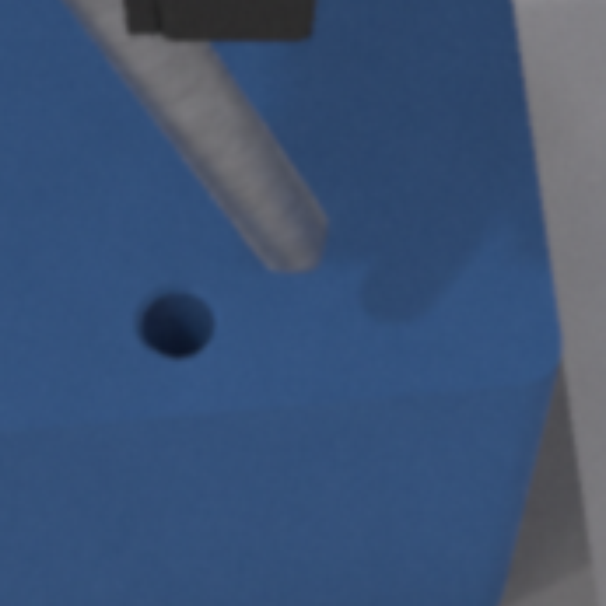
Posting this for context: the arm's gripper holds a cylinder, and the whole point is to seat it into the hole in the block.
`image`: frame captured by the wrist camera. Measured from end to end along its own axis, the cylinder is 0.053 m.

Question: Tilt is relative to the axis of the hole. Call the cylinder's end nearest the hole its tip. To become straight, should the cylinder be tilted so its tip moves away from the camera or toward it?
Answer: It should be tilted so its tip moves toward the camera.
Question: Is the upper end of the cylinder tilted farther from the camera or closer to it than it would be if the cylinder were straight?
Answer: closer
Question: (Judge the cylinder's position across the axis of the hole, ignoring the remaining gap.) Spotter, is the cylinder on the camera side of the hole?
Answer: Yes
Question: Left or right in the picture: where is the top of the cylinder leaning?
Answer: Left
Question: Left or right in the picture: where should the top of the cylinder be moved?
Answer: Right
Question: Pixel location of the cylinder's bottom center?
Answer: [309, 259]
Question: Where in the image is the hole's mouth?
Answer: [177, 321]
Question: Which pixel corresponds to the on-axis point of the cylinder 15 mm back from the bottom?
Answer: [233, 153]
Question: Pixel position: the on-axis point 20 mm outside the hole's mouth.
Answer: [160, 172]
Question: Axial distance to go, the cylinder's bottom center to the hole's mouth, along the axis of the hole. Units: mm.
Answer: 11.9 mm
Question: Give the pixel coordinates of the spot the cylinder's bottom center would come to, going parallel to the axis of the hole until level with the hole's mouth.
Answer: [309, 342]
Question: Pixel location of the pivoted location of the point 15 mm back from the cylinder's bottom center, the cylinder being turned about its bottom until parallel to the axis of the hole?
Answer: [309, 135]
